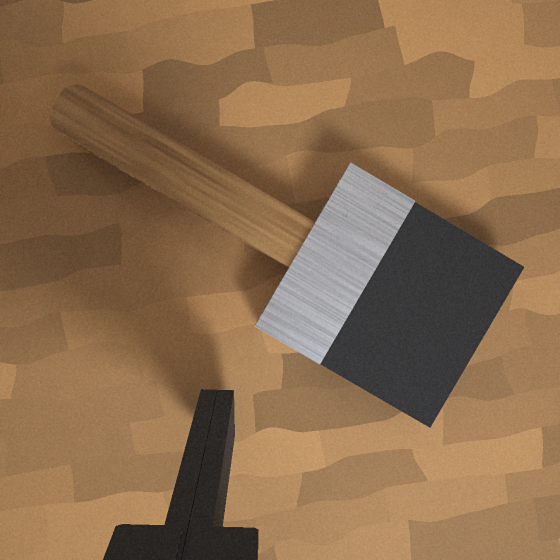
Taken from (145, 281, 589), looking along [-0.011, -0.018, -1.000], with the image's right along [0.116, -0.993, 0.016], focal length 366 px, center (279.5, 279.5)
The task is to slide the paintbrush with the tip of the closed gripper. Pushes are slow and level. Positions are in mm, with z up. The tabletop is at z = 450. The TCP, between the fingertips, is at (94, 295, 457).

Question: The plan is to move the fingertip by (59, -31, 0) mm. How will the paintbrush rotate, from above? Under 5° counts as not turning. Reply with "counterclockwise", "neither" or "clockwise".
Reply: neither
